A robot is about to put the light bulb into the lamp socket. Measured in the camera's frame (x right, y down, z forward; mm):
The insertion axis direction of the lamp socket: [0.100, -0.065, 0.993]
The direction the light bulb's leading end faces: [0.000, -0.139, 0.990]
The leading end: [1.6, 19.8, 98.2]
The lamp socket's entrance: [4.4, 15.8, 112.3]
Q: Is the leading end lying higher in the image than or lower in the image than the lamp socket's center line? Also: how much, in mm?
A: lower, 3.1 mm

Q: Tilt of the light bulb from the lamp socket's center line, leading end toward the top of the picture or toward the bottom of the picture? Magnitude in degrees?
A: up, 4°

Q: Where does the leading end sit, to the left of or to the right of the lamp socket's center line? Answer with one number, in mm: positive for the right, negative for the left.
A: -1.3

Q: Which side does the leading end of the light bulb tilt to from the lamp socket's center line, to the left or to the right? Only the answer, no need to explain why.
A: left
